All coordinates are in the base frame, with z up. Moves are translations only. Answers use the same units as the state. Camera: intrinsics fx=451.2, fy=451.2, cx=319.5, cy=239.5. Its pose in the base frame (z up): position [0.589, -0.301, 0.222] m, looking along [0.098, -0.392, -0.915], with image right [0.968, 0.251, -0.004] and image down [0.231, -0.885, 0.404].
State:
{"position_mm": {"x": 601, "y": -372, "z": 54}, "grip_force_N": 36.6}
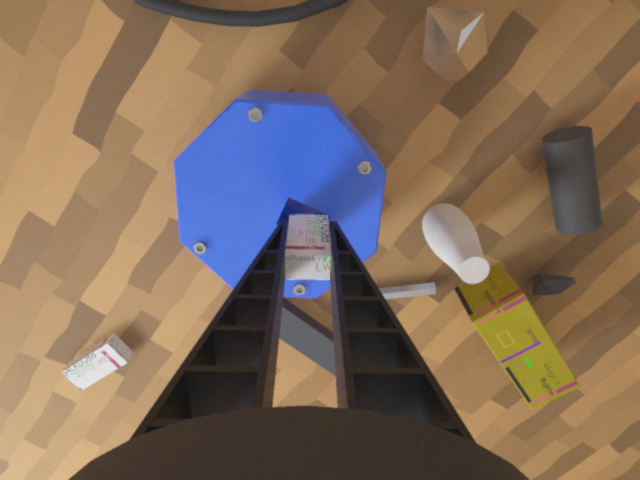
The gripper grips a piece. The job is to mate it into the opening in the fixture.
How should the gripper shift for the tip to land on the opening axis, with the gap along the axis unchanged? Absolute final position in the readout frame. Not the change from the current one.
{"x": 598, "y": -371, "z": 54}

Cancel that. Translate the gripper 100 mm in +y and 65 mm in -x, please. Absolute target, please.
{"x": 536, "y": -272, "z": 54}
